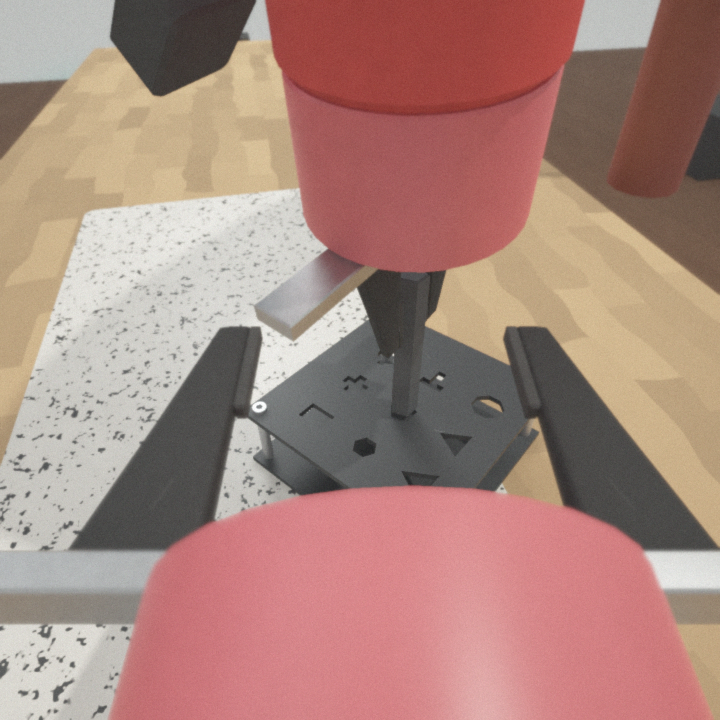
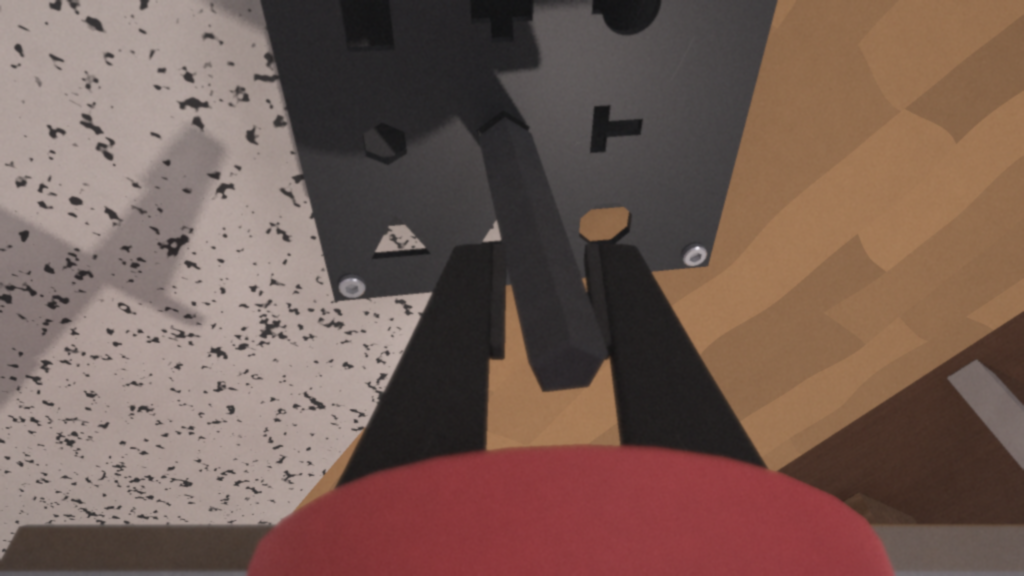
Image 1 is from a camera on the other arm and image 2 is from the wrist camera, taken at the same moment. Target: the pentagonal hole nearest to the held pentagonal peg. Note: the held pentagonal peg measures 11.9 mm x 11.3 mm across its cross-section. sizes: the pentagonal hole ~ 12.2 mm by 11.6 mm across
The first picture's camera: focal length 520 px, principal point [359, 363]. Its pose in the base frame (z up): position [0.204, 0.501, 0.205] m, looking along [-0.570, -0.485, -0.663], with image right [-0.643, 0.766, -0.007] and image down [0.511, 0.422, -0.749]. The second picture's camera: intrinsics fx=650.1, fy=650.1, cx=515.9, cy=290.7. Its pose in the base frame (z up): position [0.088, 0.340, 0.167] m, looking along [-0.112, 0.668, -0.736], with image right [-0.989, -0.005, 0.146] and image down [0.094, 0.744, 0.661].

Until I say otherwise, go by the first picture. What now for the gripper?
It's lined up and straight, so slide it straight in.
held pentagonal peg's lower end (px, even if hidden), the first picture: [402, 407]
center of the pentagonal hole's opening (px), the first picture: [402, 411]
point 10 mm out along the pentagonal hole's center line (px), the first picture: [403, 395]
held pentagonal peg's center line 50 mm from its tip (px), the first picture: [409, 315]
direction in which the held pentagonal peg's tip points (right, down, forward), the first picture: [0.00, 0.75, 0.66]
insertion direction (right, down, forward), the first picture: [0.01, 0.75, 0.66]
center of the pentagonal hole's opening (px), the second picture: [503, 136]
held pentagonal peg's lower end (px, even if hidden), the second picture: [504, 141]
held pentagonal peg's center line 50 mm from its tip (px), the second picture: [545, 287]
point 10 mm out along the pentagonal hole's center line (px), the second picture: [509, 158]
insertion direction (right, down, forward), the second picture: [-0.15, -0.66, 0.74]
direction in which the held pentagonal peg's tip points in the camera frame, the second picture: [-0.15, -0.66, 0.74]
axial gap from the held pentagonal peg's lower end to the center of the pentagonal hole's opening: 0.0023 m
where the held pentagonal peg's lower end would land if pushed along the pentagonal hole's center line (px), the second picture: [503, 136]
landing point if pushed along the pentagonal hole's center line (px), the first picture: [402, 411]
